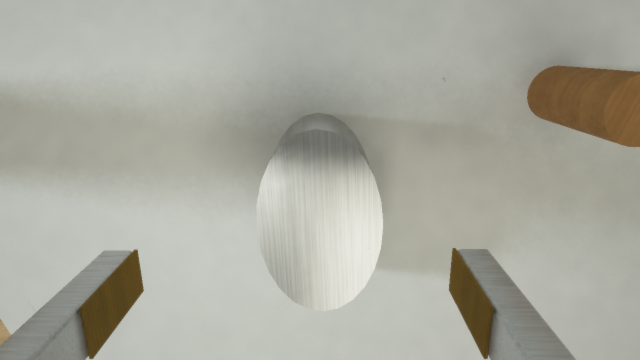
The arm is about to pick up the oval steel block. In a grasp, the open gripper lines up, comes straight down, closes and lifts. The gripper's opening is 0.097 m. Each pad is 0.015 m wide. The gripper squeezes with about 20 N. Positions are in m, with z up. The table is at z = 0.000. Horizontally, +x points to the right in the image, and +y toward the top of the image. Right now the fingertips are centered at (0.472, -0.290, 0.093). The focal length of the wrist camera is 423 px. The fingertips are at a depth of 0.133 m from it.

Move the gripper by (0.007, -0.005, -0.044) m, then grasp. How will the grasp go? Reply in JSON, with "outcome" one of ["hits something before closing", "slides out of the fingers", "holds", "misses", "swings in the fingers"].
{"outcome": "misses"}

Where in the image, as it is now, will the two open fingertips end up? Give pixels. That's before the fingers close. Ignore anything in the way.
(202, 227) and (436, 226)

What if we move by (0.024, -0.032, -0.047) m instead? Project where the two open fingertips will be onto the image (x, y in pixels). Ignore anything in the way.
(247, 282) and (468, 282)

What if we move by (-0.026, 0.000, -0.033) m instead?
(109, 227) and (358, 225)
